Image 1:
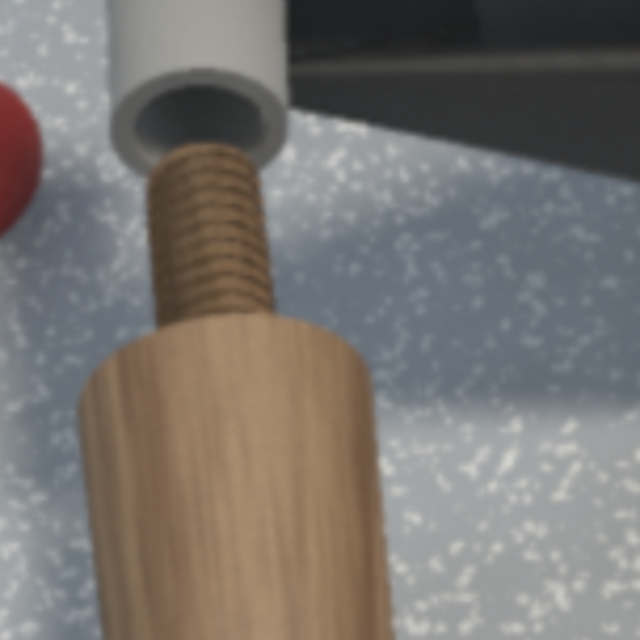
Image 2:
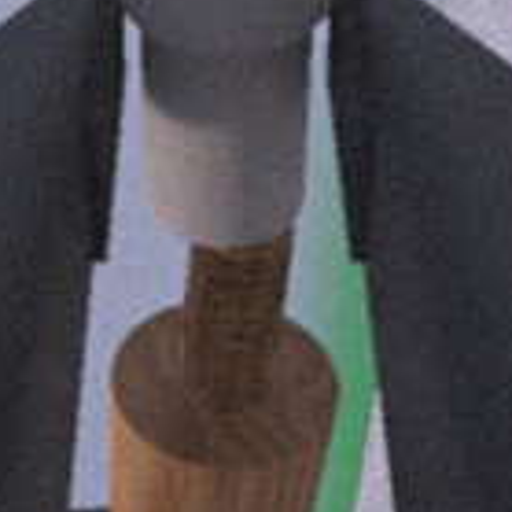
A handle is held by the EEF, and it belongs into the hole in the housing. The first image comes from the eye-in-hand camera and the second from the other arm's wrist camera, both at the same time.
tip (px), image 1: (202,184)
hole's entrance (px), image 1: (199,132)
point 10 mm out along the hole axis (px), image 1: (203,243)
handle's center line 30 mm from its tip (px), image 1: (235,512)
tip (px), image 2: (244,219)
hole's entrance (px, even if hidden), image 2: (225,191)
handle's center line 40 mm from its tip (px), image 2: (211,503)
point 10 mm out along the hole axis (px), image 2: (224,269)
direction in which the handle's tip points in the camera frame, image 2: [0.08, -0.84, -0.54]
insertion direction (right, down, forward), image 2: [0.00, -0.81, -0.59]
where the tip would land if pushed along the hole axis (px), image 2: (244,192)
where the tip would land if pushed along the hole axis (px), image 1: (200,146)
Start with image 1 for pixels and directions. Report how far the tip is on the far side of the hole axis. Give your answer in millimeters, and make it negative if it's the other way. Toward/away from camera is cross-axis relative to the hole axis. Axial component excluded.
2
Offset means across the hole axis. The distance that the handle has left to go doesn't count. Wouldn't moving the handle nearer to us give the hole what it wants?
Yes
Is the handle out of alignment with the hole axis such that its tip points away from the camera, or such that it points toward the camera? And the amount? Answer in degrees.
away, 4.6°
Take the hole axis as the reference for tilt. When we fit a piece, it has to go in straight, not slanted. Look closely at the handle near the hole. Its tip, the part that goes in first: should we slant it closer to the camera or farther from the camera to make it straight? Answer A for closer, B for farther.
A
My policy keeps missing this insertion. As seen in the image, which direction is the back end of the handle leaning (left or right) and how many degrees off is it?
Right, 3.2 degrees
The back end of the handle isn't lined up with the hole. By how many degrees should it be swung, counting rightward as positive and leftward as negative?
-3.2°
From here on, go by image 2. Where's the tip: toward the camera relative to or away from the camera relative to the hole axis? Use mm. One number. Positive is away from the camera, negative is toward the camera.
0
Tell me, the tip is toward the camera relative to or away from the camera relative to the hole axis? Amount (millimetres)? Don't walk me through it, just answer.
0 mm
